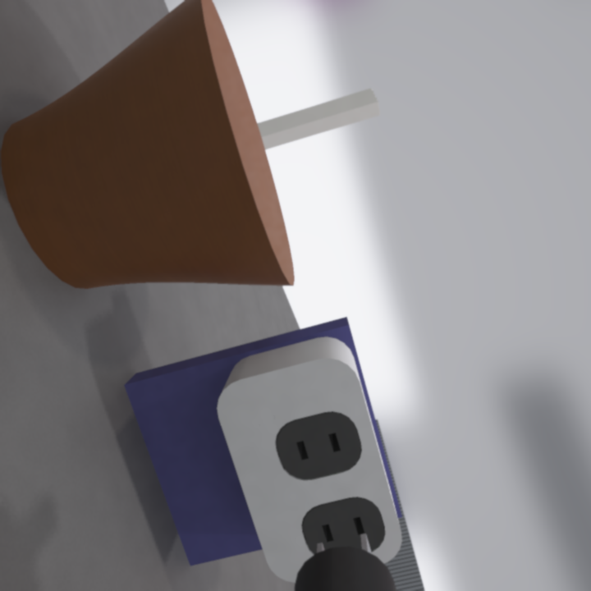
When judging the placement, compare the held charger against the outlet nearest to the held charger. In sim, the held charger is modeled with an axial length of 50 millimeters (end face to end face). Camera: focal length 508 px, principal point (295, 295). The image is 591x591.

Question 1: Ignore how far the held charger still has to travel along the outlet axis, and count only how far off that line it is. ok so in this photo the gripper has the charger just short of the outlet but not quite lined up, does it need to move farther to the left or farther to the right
farther to the left
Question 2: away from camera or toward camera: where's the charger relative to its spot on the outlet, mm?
away from camera, 4.6 mm
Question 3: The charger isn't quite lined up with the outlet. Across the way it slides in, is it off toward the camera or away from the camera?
away
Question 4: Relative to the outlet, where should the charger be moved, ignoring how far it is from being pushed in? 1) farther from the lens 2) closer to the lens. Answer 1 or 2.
2
